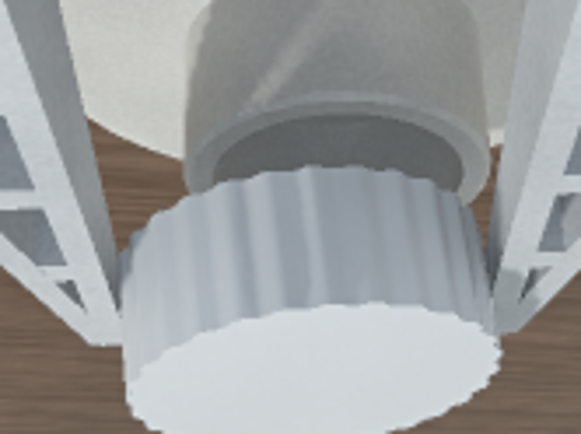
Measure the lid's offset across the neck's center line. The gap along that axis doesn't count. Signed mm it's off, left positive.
4.9 mm
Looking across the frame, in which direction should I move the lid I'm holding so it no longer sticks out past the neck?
To the right.
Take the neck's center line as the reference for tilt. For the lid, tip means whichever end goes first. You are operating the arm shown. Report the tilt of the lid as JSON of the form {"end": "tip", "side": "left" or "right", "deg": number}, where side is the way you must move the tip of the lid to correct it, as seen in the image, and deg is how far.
{"end": "tip", "side": "right", "deg": 5}
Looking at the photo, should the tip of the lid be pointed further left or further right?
It should be pointed further right.
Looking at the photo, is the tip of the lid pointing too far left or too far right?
It's pointing too far left.
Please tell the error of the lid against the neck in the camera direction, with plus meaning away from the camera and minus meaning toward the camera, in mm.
-3.4 mm
